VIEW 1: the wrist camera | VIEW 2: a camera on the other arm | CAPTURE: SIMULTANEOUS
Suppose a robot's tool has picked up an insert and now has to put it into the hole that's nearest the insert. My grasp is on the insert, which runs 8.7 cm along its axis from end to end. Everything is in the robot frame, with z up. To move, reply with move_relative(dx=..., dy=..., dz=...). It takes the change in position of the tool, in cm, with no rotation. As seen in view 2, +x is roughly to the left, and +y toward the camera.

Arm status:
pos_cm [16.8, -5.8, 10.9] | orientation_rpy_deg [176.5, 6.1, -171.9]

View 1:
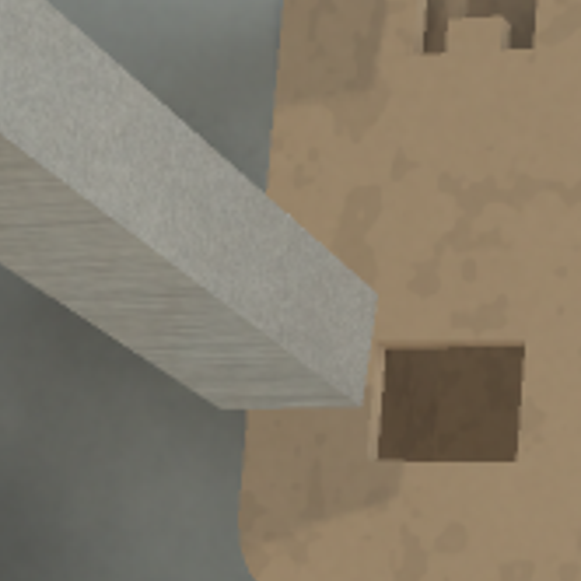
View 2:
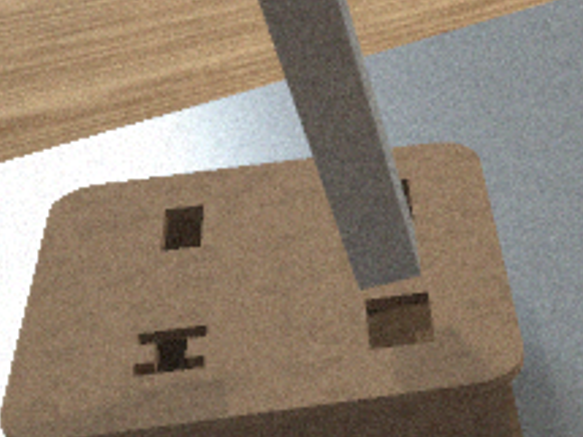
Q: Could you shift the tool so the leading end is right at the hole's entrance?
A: move_relative(dx=0.1, dy=-0.6, dz=-1.5)
